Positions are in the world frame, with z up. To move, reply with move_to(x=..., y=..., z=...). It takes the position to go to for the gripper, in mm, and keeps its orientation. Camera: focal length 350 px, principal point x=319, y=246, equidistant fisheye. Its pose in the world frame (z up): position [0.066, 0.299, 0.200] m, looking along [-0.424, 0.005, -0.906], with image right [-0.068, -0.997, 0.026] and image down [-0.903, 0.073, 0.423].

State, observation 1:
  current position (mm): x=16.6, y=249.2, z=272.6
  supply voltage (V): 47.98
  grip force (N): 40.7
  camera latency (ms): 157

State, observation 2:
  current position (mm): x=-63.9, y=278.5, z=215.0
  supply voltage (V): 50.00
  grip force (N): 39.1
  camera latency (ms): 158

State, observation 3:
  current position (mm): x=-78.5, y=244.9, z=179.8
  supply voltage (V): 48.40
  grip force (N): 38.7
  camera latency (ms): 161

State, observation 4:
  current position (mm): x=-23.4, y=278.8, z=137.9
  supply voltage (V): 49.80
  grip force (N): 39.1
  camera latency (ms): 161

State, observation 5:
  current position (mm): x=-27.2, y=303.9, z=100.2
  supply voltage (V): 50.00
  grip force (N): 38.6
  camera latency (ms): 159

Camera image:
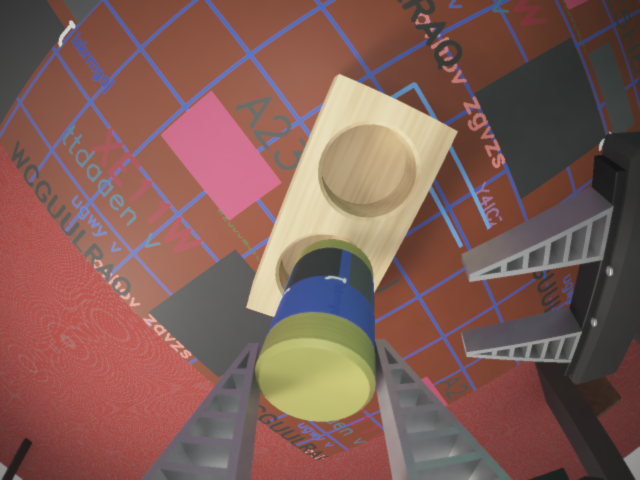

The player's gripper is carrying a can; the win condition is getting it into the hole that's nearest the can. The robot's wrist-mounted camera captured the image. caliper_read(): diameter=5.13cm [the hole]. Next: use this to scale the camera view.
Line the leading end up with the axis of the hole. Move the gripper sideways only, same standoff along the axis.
move_to(x=-37.0, y=309.9, z=100.2)
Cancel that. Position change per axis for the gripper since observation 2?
x=36.7, y=25.4, z=-114.8
